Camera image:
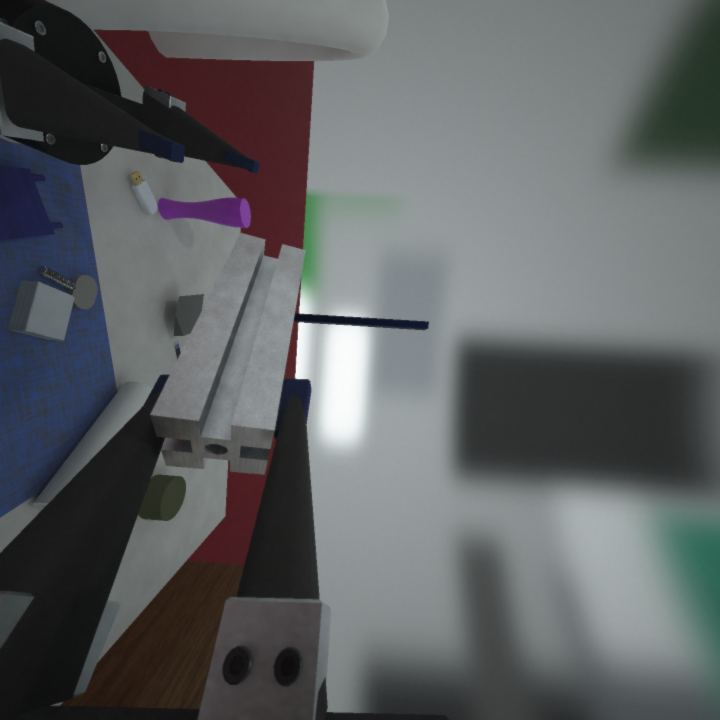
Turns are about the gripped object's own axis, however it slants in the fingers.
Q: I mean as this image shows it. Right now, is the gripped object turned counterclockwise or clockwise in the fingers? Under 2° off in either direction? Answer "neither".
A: Clockwise
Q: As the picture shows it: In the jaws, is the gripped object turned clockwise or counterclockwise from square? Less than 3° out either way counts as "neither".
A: Clockwise
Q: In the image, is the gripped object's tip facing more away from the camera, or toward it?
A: Away
